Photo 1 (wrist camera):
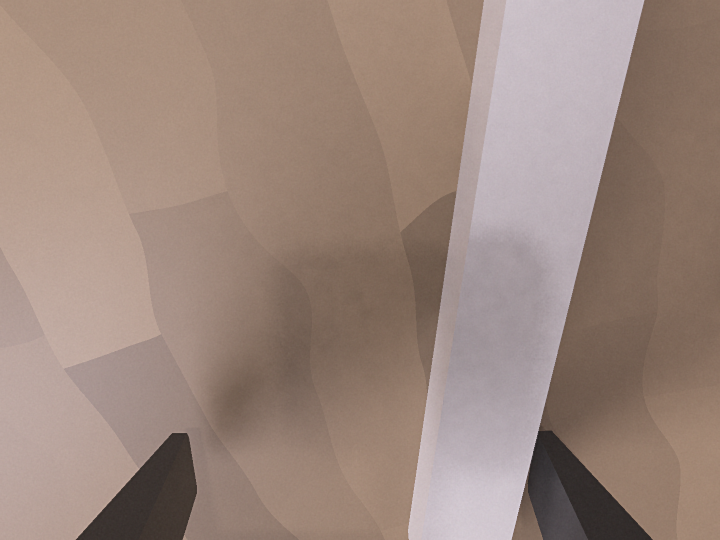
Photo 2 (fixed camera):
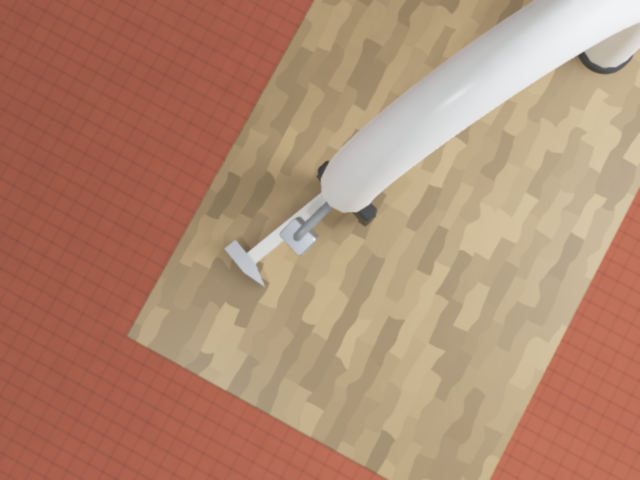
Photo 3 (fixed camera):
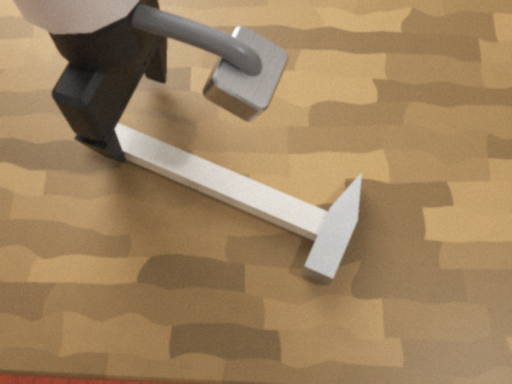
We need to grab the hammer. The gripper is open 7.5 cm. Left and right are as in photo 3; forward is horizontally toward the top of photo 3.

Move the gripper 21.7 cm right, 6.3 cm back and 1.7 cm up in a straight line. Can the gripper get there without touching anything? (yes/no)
no
